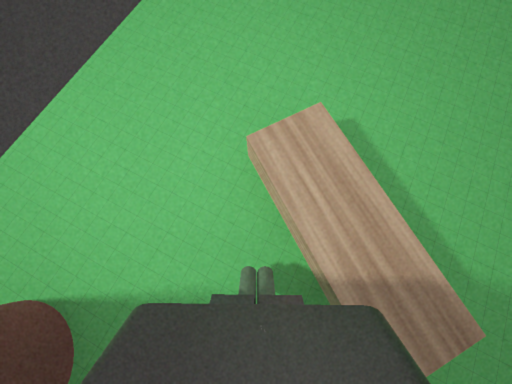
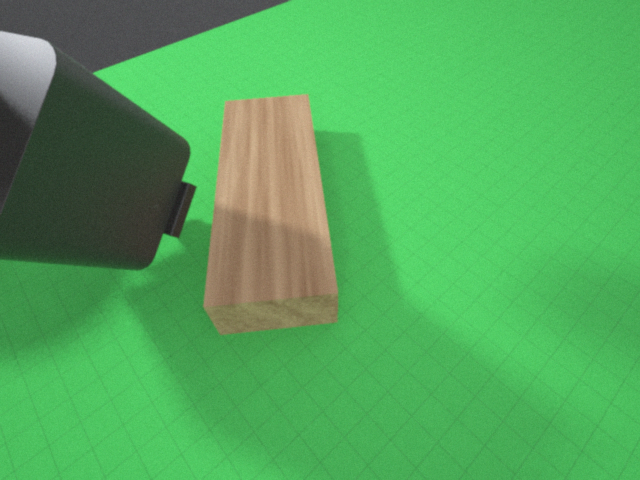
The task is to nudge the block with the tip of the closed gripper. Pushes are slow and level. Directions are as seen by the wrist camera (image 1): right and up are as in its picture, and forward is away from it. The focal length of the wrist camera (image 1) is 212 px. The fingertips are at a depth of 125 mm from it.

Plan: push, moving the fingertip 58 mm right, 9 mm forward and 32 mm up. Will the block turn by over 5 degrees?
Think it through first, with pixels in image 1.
The push goes from [256, 276] to [349, 220].
In image 1, it goes mostly right.
The center of mass is at [341, 226].
The push's line passes through the center of mass.
Pushing right, through the center of mass, slides it with almost no turn.
Answer: No

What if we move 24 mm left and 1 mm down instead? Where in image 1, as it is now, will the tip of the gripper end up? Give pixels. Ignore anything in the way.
[215, 277]

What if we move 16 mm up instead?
[256, 248]
